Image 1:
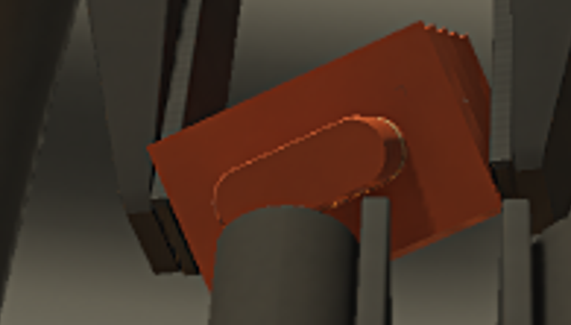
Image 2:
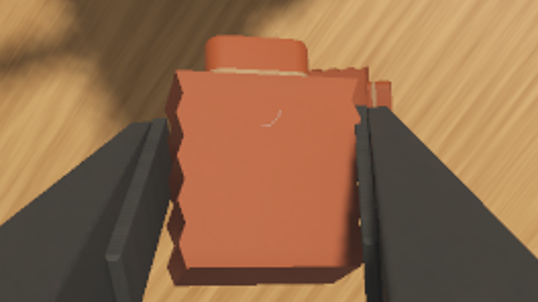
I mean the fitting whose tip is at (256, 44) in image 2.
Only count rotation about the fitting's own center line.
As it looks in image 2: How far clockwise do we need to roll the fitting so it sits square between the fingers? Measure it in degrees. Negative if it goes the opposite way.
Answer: -17

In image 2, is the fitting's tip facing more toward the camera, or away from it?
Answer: Away
